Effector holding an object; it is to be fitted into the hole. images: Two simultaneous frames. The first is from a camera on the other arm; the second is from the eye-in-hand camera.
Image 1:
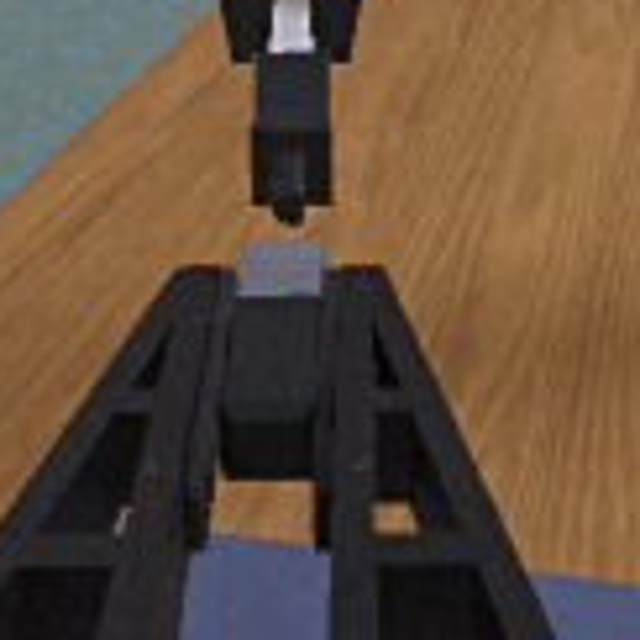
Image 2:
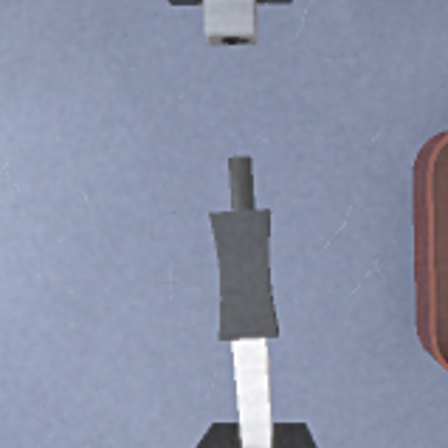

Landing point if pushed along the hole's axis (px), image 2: (233, 44)
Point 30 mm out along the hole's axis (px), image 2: (237, 229)
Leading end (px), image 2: (237, 158)
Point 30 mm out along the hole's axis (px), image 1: (296, 138)
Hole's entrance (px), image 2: (232, 40)
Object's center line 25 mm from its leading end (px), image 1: (291, 104)

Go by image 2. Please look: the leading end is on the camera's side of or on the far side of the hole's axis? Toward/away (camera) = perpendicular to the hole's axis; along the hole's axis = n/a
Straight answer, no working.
Far side
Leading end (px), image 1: (292, 209)

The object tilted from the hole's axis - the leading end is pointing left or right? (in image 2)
Left

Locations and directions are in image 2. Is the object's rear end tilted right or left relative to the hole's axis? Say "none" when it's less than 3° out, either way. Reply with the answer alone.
none

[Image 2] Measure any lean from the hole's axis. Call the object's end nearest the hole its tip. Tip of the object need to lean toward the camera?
Yes
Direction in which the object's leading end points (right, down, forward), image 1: [0.07, 0.42, -0.90]
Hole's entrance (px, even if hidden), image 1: (284, 275)

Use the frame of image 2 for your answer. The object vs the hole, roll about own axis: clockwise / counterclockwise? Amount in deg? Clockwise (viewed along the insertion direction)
Can't tell exactly from this view: probably between 11° clockwise and 19° counterclockwise. A closer look or another angle would help.
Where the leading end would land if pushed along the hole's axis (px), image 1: (284, 299)
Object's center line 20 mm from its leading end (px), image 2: (245, 279)
